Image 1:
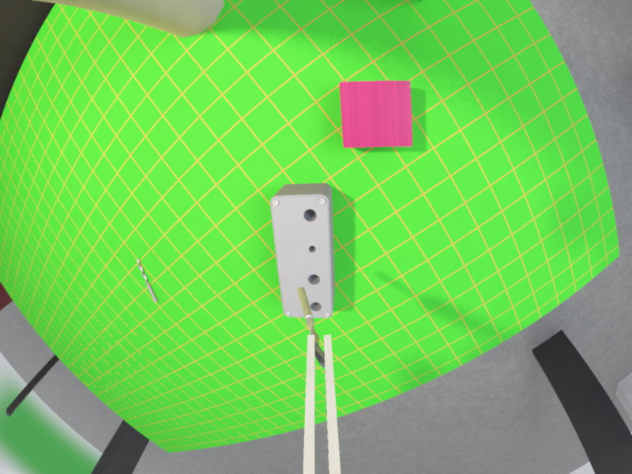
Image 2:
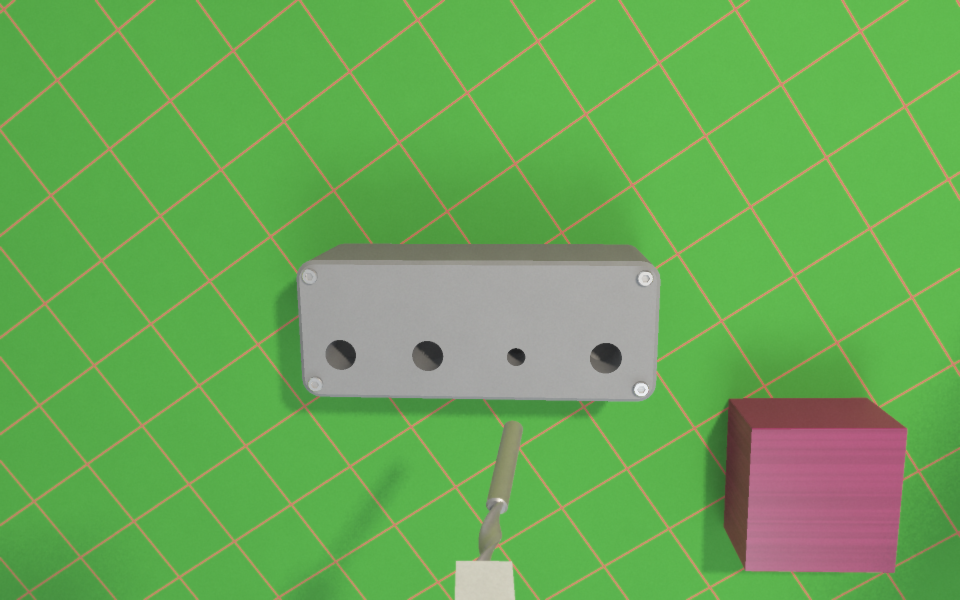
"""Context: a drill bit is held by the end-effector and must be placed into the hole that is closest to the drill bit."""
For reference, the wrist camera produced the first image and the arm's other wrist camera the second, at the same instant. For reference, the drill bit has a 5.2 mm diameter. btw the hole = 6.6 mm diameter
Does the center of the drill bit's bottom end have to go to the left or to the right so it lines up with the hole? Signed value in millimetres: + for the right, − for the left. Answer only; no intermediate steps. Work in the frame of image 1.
0.2

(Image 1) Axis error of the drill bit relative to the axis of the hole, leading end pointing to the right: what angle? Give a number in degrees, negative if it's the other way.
-19

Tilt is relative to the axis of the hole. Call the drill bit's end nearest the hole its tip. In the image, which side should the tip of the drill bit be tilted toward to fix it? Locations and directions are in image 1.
Right

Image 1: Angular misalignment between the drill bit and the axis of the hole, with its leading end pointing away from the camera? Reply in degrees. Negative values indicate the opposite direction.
-1

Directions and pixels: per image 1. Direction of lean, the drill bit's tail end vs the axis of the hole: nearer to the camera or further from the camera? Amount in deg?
further, 1 degree

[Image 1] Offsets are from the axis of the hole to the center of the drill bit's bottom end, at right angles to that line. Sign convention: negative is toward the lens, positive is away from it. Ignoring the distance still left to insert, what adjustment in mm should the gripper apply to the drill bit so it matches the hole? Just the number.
0.8

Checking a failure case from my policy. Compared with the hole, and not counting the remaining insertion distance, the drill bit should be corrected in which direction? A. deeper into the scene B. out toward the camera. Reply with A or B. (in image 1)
A
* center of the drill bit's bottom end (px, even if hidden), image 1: (301,289)
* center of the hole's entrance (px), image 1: (312,249)
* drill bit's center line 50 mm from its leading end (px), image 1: (316,342)
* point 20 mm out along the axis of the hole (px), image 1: (309,259)
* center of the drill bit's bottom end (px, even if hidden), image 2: (513,427)
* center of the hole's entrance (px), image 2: (516,357)
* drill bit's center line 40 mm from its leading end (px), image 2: (489,541)
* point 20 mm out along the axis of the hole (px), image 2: (514,374)
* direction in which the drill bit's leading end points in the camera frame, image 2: [0.17, -0.49, 0.86]
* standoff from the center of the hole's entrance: 67.3 mm
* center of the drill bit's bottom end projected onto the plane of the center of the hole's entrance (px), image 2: (518,357)
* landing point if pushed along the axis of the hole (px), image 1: (312,248)
